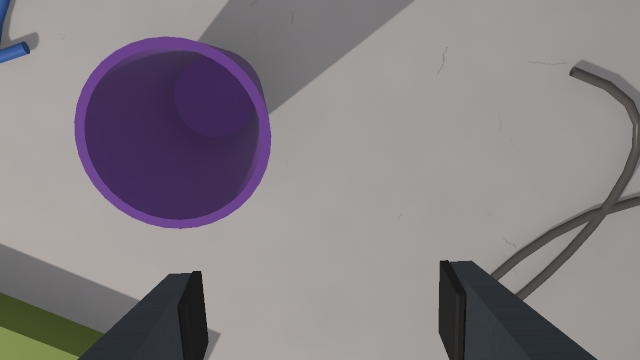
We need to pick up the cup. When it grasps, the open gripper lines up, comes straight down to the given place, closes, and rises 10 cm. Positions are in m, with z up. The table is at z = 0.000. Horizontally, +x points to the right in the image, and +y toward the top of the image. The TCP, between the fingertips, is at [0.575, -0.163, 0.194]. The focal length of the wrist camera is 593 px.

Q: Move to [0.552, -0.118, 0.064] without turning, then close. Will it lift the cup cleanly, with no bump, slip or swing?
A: No

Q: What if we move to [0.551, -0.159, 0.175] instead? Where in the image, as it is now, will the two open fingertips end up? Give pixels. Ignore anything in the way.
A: [116, 250] and [322, 241]

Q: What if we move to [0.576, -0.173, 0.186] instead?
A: [222, 328] and [436, 319]
